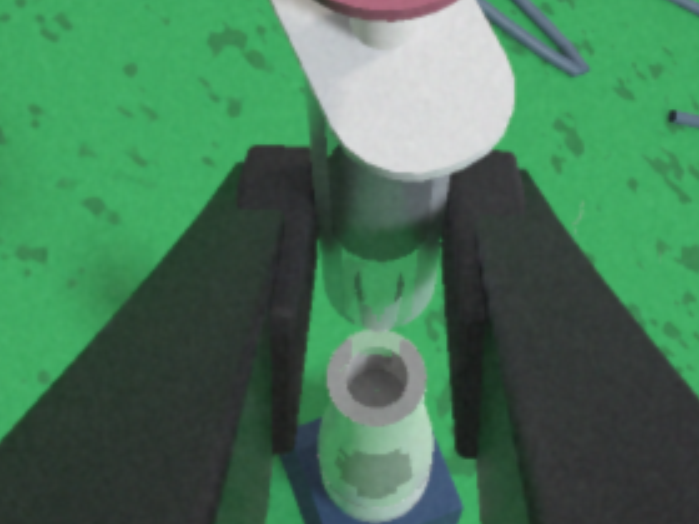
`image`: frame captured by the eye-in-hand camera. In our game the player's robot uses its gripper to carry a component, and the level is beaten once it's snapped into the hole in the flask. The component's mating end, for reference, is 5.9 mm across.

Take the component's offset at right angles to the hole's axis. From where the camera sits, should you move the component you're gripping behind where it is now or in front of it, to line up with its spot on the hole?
In front
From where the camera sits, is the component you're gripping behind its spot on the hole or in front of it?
Behind
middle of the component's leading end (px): [378, 314]
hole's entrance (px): [376, 377]
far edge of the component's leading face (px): [378, 296]
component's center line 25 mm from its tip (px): [379, 244]
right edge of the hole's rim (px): [408, 377]
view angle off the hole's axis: 15°
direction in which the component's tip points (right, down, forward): [-0.01, 0.40, 0.91]
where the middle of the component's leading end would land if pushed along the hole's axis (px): [377, 363]
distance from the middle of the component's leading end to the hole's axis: 2.0 mm
